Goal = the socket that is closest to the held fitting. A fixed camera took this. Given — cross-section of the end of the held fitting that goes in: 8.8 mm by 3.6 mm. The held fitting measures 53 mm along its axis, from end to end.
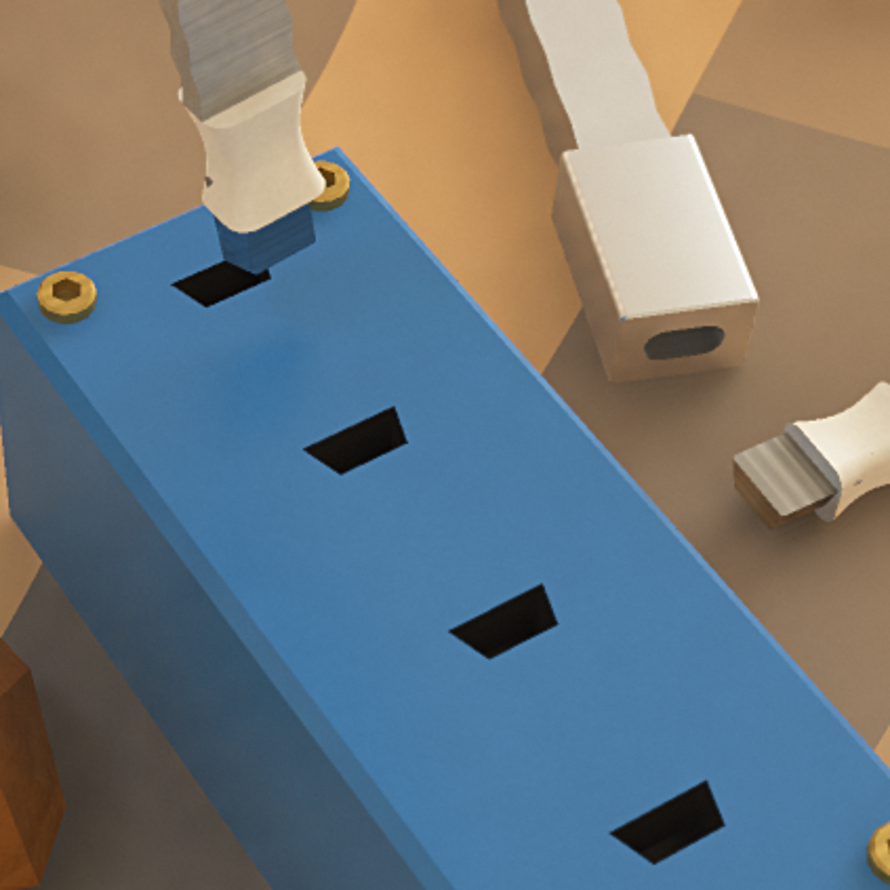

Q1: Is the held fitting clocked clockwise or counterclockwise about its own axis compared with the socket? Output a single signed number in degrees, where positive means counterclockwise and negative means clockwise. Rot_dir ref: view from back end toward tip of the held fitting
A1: 1

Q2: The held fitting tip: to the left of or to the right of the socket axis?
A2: right

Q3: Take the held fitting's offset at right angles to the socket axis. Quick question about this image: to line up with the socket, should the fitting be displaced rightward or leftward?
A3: It should be displaced leftward.

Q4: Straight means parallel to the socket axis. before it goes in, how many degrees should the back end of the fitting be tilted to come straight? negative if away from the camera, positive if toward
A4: +5°

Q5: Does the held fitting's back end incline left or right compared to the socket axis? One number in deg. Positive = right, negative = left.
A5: -10

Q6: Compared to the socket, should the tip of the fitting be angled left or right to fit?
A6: Left.

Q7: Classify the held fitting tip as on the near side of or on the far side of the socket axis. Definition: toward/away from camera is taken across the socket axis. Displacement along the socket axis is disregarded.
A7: near side

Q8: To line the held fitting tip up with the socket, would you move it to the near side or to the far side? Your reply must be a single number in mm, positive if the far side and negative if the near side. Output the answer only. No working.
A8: 3.1
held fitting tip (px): (275, 249)
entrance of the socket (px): (227, 278)
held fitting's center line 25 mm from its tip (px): (228, 22)
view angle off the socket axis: 43°
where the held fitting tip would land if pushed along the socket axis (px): (274, 304)
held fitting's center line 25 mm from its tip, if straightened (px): (281, 36)
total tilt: 11°
